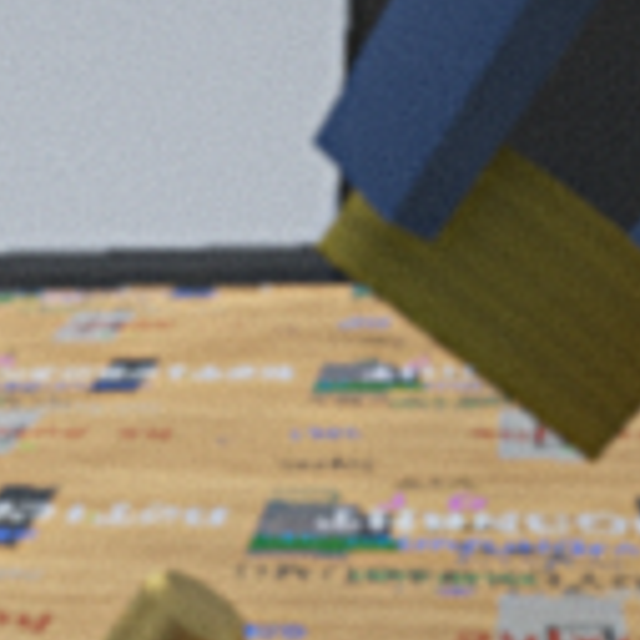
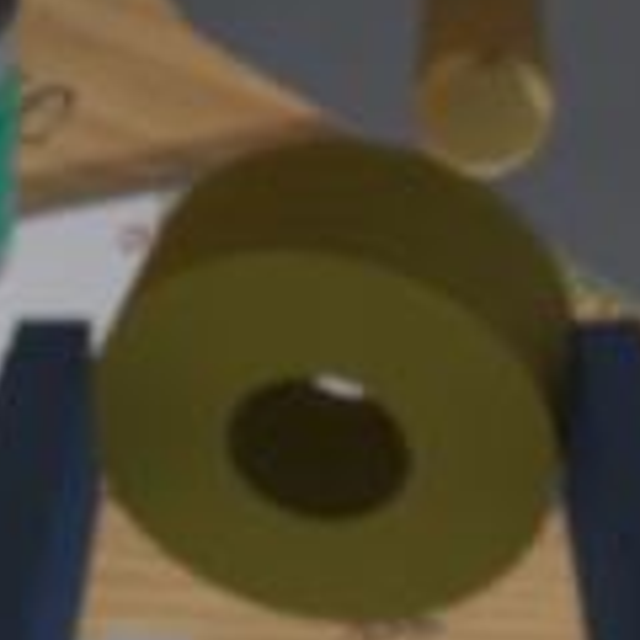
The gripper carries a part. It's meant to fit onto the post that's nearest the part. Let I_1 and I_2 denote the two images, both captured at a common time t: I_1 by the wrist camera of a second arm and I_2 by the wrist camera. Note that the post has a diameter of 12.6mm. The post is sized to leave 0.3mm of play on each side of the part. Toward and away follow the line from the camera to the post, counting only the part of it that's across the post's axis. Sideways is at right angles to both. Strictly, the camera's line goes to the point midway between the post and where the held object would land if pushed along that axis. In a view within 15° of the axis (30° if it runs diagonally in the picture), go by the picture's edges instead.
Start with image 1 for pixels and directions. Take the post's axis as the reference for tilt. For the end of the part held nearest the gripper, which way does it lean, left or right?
right
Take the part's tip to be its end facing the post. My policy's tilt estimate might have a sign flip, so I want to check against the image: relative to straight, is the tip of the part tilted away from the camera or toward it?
The tip is tilted toward the camera.
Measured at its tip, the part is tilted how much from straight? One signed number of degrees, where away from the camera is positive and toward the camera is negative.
-8°
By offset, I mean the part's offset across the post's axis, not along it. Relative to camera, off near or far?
Far
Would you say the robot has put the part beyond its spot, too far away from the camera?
Yes
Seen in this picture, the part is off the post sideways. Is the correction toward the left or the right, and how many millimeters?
Toward the left, 4.9 mm
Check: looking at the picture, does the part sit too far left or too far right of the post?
Too far right
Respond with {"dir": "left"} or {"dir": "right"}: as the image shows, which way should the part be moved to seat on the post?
{"dir": "left"}
